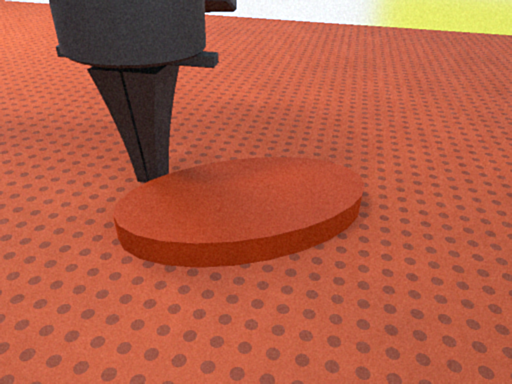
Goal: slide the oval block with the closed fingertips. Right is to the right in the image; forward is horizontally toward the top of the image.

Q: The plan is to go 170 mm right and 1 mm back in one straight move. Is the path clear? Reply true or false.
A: false
